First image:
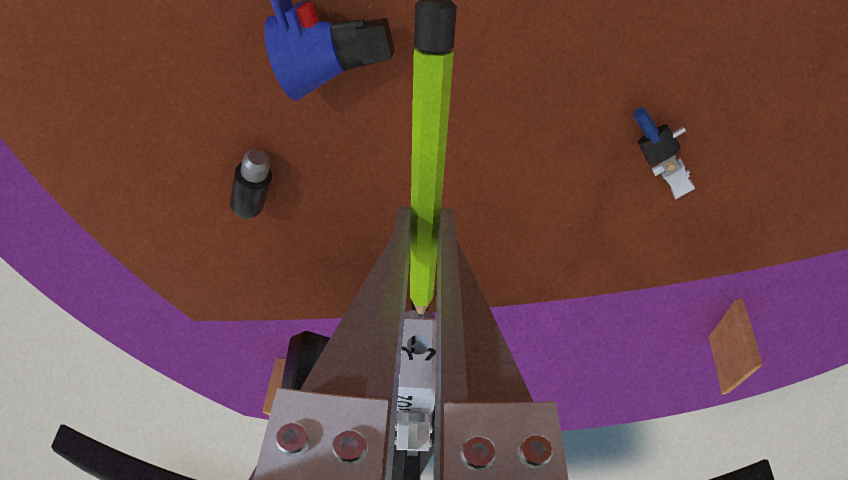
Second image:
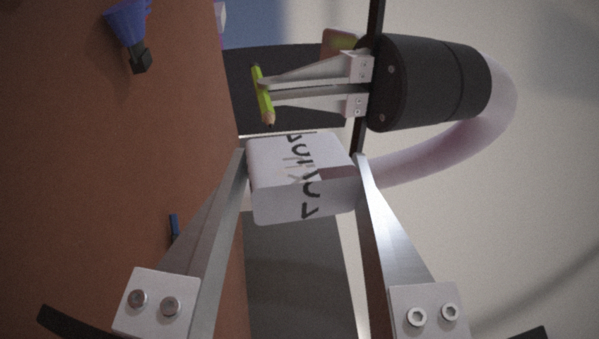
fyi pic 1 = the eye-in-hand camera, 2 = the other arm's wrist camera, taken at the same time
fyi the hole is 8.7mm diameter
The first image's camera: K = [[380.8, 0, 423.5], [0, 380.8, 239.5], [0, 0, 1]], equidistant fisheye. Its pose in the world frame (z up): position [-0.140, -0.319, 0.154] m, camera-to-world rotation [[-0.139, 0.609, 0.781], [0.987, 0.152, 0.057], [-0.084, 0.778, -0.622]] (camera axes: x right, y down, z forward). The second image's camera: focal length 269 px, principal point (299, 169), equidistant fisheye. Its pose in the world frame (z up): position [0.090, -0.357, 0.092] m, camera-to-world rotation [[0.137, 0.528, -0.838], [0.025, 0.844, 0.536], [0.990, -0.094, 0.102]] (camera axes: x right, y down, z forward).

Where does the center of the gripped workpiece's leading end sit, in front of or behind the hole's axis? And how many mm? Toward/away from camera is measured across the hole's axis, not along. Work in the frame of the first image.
1.2 mm behind

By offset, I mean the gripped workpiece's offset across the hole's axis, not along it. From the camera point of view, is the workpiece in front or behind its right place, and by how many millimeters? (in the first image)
Behind, 1.2 mm
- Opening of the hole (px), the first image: (418, 344)
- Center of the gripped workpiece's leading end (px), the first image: (420, 316)
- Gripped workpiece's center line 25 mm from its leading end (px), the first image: (422, 271)
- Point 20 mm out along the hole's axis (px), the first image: (419, 318)
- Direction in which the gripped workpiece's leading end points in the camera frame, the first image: [-0.03, 0.69, 0.72]
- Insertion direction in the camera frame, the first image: [-0.03, 0.69, 0.72]
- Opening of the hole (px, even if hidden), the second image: (281, 151)
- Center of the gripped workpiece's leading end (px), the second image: (271, 128)
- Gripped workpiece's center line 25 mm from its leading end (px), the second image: (265, 105)
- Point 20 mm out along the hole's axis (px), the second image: (274, 126)
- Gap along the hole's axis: 19.4 mm
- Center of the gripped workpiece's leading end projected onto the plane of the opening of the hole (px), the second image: (278, 152)
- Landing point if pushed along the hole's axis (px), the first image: (419, 342)

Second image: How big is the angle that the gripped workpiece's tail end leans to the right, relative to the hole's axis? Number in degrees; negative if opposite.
0

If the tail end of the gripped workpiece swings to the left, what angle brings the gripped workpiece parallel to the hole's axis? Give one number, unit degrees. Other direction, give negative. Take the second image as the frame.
0
